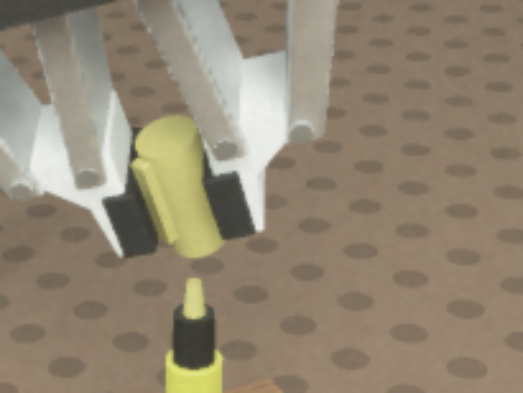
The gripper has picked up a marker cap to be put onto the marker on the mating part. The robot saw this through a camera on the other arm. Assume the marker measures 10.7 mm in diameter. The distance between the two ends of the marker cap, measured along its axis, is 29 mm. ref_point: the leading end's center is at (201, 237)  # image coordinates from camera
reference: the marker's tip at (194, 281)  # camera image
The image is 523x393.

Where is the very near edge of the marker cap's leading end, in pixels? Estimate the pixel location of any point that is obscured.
(202, 257)
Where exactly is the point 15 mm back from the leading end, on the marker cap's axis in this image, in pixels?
(183, 187)
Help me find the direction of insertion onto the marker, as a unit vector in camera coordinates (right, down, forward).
[0.07, 0.80, 0.60]
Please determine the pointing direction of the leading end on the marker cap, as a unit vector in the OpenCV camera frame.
[0.35, 0.61, 0.71]
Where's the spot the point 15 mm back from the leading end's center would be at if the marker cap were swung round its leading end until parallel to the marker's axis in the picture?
(201, 176)
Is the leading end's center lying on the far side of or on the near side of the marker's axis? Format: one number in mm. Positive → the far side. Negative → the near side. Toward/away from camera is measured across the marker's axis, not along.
2
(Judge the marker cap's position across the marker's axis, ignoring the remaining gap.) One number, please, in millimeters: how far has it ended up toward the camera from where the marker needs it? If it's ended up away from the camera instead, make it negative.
-2 mm
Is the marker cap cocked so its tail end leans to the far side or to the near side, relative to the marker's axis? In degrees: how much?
14 degrees to the near side
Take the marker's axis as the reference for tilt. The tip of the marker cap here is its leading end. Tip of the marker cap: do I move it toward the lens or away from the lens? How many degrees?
Toward the lens, 14°
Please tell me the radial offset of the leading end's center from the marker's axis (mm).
3
